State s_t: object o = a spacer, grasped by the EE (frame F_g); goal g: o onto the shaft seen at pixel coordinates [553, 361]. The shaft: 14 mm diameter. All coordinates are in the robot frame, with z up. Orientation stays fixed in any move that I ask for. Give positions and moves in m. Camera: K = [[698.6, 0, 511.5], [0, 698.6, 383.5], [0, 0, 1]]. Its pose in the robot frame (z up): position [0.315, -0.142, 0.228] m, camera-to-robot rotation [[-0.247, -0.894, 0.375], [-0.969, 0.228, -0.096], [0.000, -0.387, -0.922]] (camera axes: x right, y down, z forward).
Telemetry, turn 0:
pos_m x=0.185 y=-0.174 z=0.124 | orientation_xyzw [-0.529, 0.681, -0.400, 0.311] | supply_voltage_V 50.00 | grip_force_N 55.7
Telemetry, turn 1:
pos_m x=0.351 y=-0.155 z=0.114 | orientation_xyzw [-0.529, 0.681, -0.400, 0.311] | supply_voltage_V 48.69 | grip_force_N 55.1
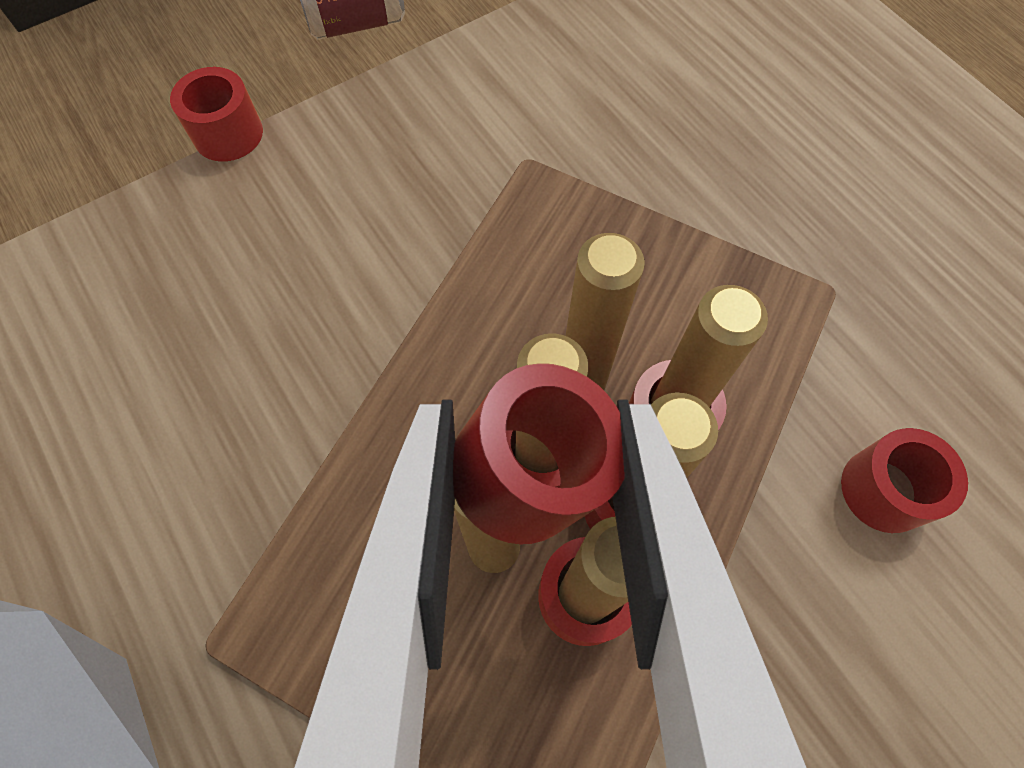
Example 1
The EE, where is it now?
x=0.351 y=-0.155 z=0.114
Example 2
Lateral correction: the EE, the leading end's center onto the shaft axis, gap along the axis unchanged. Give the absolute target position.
x=0.372 y=-0.168 z=0.114
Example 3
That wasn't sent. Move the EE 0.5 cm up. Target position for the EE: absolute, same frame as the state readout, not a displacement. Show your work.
Now at x=0.351 y=-0.155 z=0.114
Move by x=0.000 y=0.000 z=0.005
x: 0.351 + 0.000 = 0.351
y: -0.155 + 0.000 = -0.155
z: 0.114 + 0.005 = 0.119
=> x=0.351 y=-0.155 z=0.119
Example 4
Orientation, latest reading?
[-0.529, 0.681, -0.400, 0.311]
